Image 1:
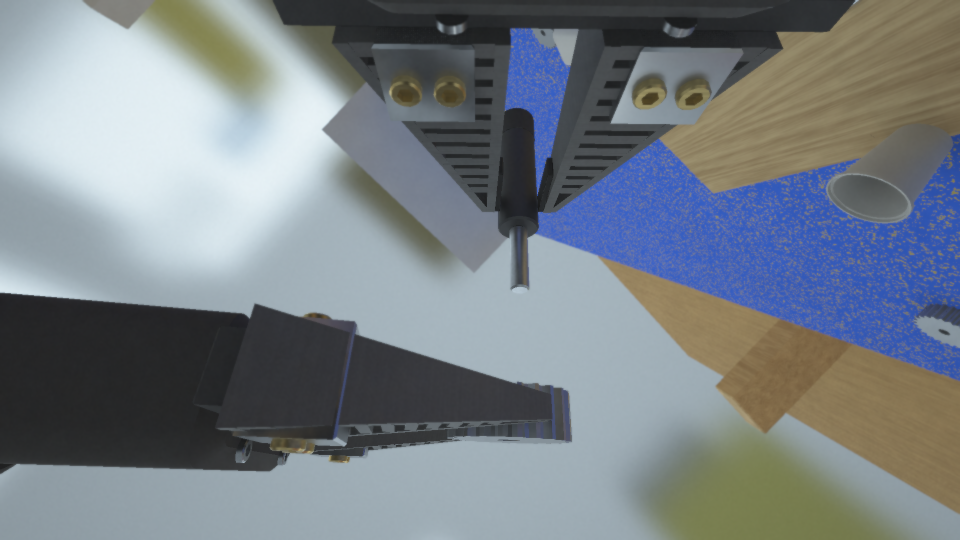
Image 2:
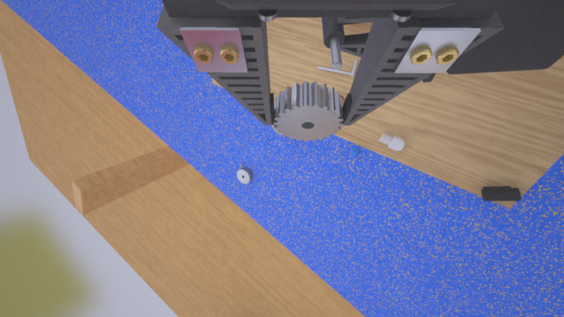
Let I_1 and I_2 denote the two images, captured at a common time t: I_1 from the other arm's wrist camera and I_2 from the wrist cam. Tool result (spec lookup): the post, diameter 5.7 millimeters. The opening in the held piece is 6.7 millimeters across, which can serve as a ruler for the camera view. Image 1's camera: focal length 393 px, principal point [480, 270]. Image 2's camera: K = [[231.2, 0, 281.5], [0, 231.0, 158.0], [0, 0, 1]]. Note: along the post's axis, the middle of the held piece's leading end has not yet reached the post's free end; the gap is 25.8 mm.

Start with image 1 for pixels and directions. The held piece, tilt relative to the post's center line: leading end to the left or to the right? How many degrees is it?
Right, 1°
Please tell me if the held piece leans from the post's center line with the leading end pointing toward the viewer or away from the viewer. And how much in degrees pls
Toward, 2°
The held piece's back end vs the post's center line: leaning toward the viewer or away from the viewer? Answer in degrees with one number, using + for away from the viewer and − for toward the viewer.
2
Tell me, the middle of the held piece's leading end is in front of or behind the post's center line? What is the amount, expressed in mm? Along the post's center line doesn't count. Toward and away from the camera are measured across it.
Behind, 17.6 mm
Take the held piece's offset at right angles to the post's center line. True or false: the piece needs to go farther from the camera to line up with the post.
False
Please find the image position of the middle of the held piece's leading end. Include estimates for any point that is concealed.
[508, 392]
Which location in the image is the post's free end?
[519, 290]
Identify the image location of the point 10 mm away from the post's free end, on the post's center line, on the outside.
[520, 322]
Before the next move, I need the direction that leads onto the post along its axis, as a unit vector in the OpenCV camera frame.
[0.03, -0.88, 0.47]
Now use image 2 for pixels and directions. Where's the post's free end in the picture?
[337, 67]
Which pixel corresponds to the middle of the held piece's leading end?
[307, 104]
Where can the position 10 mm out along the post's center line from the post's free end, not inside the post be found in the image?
[338, 80]
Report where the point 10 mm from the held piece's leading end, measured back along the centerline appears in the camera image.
[307, 120]
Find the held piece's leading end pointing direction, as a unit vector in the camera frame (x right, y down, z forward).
[0.04, -0.92, 0.40]
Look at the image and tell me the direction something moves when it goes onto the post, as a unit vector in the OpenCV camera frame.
[0.01, -0.92, 0.40]
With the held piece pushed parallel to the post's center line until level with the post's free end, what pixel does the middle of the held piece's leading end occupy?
[306, 68]
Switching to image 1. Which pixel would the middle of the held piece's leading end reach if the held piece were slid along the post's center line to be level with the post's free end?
[507, 312]
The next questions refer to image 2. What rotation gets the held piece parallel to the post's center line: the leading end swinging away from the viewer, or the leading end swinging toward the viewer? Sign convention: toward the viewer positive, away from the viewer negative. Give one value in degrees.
0
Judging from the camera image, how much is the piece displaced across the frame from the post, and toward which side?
17.8 mm toward the left
